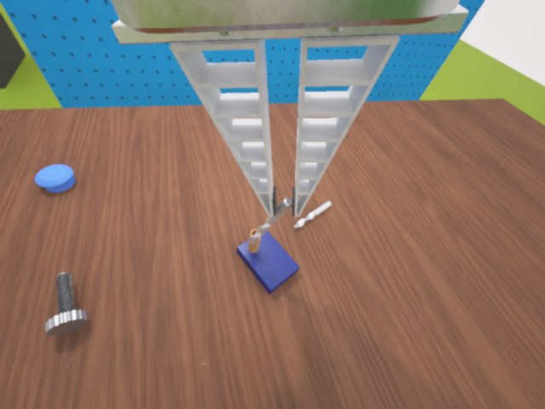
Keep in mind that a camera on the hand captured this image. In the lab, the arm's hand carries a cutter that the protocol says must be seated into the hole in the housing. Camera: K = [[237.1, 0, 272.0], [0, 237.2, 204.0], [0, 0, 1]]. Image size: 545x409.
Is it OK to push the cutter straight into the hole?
No. Swing the cutter's rear end 19° left, pivoting on its leading end. Move the cutter 2.8 mm right and 8.1 mm away from the camera. Then slide it straight in.
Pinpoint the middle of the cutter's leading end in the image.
(251, 240)
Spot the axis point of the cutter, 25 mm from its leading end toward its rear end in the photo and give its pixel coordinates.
(264, 227)
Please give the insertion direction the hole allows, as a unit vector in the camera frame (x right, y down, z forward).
[-0.15, 0.60, 0.78]
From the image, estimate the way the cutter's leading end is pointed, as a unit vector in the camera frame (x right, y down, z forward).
[-0.47, 0.53, 0.71]
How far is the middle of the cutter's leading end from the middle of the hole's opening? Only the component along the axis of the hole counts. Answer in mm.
0.9 mm
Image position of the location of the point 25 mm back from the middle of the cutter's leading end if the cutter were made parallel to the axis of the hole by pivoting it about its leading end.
(254, 225)
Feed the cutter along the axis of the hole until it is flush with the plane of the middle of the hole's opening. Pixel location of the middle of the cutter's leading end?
(251, 241)
